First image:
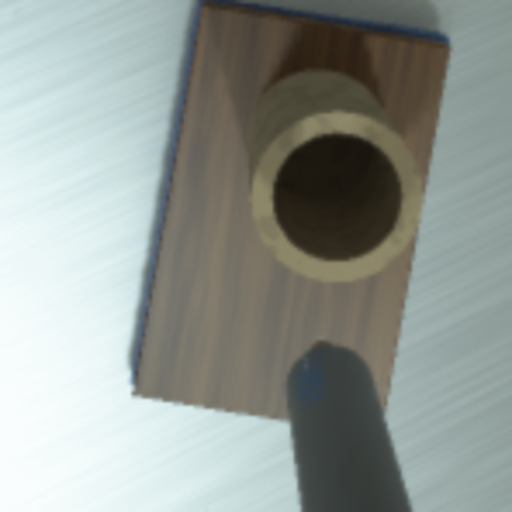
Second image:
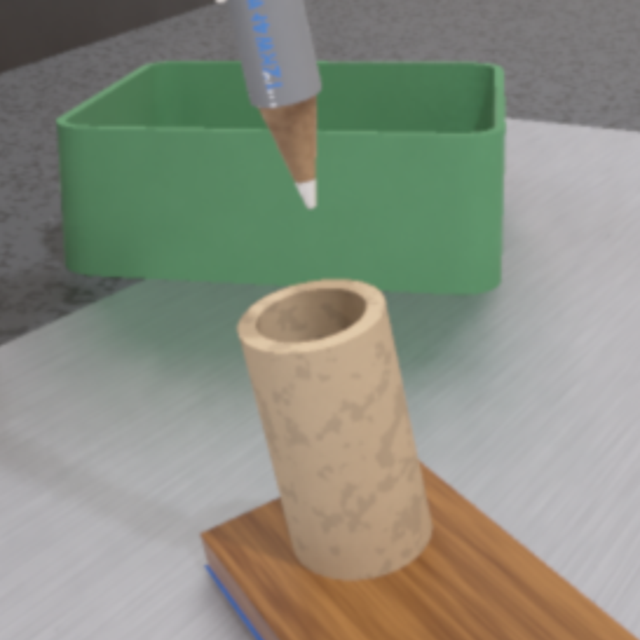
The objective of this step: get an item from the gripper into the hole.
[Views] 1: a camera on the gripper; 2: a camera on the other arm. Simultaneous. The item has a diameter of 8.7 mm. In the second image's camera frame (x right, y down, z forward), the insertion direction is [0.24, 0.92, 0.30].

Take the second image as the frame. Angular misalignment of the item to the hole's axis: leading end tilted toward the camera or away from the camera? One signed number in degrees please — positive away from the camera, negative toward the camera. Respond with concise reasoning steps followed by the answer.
Leading end at [311, 206]
20 mm back along its center line: [276, 53]
If it were straight, that would be at [276, 53]
The difference has a component of 0.0 px toward the camera
At about 2.06 px/mm, that's 0.0 / 2.06 = 0.0 mm
Its back end leans asin(0.0 / 20) = 0° that way
Answer: 0

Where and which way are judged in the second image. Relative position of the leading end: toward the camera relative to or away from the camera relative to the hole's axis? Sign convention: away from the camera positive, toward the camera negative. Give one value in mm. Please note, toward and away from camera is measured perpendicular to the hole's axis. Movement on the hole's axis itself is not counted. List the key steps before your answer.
The second image: leading end at [311, 206], hole at [310, 314]
The first image: leading end at [320, 341], hole at [337, 197]
Let g be the gap along the axis, d the offset away from the second image's camera, and s the offset to the right in the second image
s ≈ 3.2 mm
In the second image it looks 12.9 mm out along the axis: 0.9 g + 0.45 d = 12.9
In the first image it looks -6.8 mm across the axis (right is positive): 0.78 d + 0.62 s = -6.8
Solving: g = 20.0 mm, d = -11.3 mm
Answer: -11.3

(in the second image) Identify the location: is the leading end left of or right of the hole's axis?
right
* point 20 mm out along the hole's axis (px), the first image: [351, 238]
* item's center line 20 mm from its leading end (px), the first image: [333, 407]
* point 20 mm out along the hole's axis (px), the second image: [280, 181]
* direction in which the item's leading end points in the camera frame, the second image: [0.24, 0.92, 0.30]
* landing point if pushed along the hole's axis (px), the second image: [343, 348]
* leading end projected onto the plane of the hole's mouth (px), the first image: [309, 290]

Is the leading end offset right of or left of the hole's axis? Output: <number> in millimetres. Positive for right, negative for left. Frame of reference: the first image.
-3.4

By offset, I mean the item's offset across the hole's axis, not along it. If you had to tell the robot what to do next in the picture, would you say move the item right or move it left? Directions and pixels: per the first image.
I'd say move it right.

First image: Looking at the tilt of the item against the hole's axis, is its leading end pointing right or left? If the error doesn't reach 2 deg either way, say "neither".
neither
